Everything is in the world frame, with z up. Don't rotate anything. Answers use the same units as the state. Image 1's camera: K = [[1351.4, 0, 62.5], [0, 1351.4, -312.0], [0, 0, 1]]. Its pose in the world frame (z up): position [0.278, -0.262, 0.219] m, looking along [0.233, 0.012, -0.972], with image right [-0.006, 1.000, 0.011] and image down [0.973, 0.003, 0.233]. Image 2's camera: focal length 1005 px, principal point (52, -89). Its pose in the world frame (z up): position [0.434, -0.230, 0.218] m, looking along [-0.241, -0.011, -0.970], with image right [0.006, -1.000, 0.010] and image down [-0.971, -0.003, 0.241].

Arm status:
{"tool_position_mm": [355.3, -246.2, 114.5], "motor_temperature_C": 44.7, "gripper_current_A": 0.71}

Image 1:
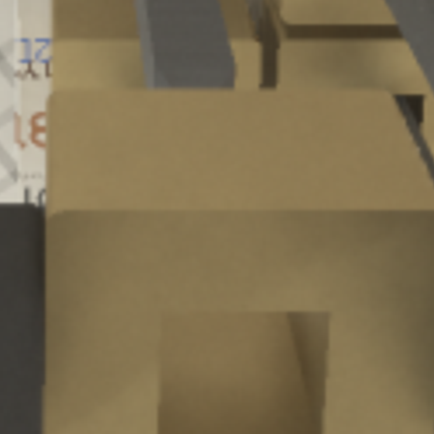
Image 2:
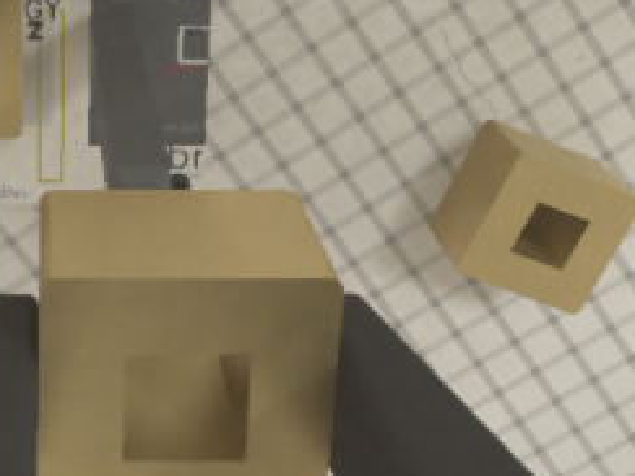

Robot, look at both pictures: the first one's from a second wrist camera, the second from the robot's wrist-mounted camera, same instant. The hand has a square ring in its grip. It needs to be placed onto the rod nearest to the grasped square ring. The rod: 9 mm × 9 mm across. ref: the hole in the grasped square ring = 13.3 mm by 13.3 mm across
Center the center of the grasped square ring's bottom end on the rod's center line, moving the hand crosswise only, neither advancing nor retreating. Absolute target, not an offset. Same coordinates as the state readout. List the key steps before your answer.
Now at [355.3, -246.2, 114.5]
Move by [0.8, 0.8, 0.0]
x: 355.3 + 0.8 = 356.1
y: -246.2 + 0.8 = -245.4
z: 114.5 + 0.0 = 114.5
So: [356.1, -245.4, 114.5]

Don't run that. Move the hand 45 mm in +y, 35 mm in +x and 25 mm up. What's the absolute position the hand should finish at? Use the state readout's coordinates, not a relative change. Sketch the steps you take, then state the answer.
Now at [355.3, -246.2, 114.5]
Move by [35.0, 45.0, 25.0]
x: 355.3 + 35.0 = 390.3
y: -246.2 + 45.0 = -201.2
z: 114.5 + 25.0 = 139.5
So: [390.3, -201.2, 139.5]
